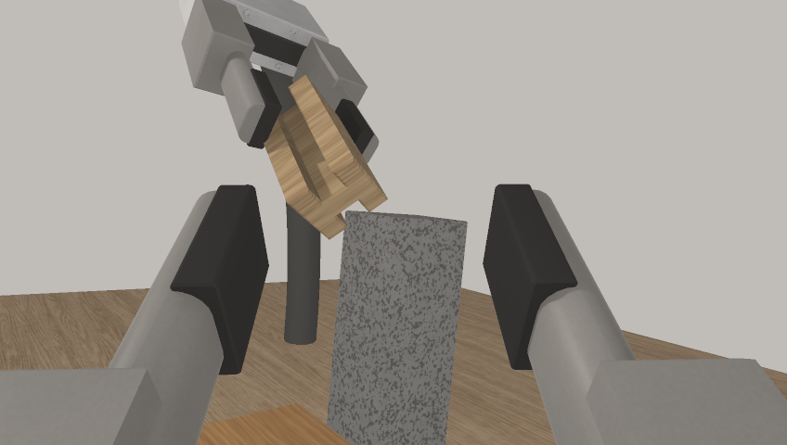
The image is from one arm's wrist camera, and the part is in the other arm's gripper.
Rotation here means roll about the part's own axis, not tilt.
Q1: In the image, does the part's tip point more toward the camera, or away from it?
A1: Toward

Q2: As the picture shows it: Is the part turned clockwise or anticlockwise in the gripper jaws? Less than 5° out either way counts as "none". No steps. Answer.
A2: Clockwise

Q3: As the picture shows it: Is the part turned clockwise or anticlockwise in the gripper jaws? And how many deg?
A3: 31° clockwise

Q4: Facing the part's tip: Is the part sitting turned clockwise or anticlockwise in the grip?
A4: Clockwise

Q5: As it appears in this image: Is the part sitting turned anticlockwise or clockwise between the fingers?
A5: Clockwise
